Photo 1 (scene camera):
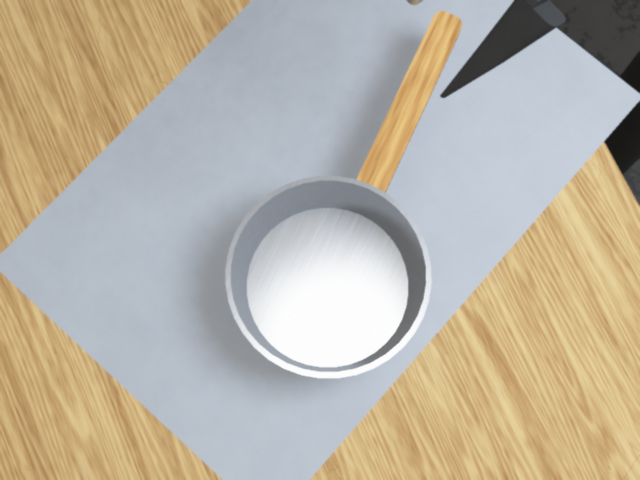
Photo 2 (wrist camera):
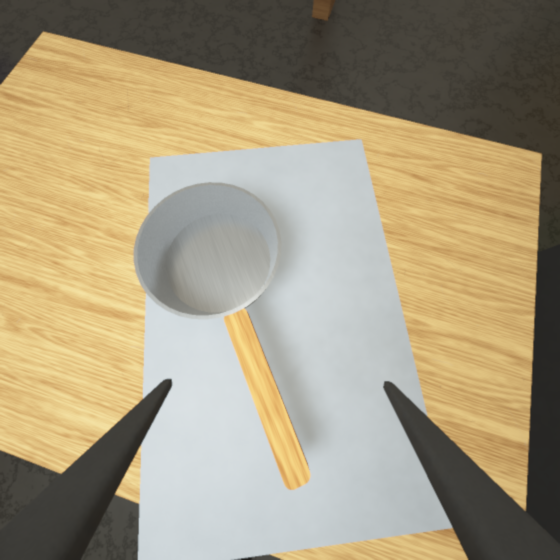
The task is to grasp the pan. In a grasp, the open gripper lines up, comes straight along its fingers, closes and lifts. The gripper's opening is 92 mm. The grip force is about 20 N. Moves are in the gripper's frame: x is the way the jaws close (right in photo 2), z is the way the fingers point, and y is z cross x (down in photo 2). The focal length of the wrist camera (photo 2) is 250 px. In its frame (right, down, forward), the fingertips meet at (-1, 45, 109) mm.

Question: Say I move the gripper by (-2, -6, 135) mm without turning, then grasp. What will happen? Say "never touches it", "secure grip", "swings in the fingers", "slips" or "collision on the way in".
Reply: slips

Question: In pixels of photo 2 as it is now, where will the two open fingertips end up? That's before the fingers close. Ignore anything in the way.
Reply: (227, 272) and (326, 273)

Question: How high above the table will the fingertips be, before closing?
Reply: 47 mm

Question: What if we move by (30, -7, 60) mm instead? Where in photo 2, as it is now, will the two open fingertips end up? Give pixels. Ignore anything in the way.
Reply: (253, 306) and (395, 308)

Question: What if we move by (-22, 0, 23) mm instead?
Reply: (147, 349) and (324, 351)

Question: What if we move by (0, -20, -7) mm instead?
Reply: (157, 352) and (399, 355)

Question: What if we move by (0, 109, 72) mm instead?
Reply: (223, 424) and (331, 425)

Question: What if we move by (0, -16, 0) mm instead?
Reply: (167, 351) and (389, 354)

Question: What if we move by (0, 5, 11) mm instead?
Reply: (183, 372) and (373, 375)

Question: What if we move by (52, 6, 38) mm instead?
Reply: (289, 344) and (446, 346)

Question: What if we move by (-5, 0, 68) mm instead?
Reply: (204, 310) and (337, 312)
